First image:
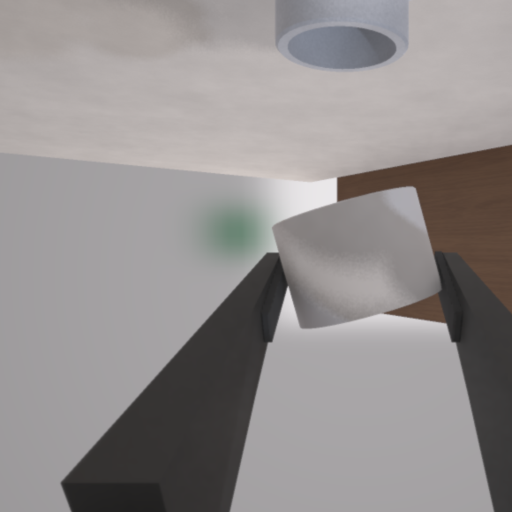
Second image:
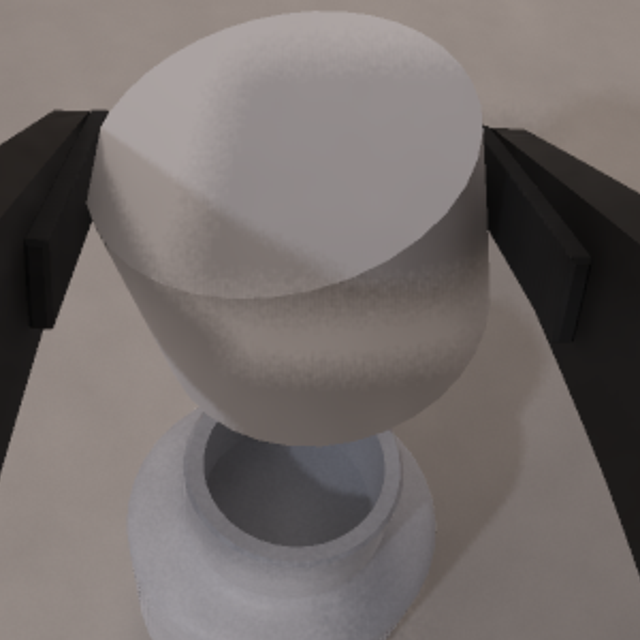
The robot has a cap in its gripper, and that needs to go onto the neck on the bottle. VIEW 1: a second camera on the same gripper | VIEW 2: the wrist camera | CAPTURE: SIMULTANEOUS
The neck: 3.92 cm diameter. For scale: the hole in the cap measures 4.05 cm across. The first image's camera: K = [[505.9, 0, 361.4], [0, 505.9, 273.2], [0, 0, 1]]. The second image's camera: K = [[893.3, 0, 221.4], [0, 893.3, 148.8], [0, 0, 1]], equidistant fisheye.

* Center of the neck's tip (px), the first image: [342, 49]
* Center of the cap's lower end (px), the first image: [343, 208]
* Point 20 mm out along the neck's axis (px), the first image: [342, 118]
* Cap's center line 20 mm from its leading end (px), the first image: [361, 271]
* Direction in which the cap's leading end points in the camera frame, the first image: [-0.27, -0.96, -0.05]
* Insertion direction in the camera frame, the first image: [0.00, -1.00, -0.05]
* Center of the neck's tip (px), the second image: [294, 463]
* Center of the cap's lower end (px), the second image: [323, 298]
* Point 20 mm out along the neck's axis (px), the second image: [306, 407]
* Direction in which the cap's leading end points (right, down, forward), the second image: [0.24, 0.71, 0.66]
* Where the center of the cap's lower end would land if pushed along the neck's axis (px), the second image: [293, 455]
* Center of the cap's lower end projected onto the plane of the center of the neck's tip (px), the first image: [343, 52]
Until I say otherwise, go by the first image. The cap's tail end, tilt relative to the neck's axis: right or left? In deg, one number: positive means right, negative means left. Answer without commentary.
15
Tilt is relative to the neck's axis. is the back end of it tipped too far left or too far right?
right
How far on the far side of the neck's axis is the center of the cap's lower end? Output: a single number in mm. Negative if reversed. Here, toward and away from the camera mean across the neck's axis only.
1.6
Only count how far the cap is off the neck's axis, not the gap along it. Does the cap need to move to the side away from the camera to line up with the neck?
No
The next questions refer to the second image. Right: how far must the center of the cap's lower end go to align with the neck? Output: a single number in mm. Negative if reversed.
0.5
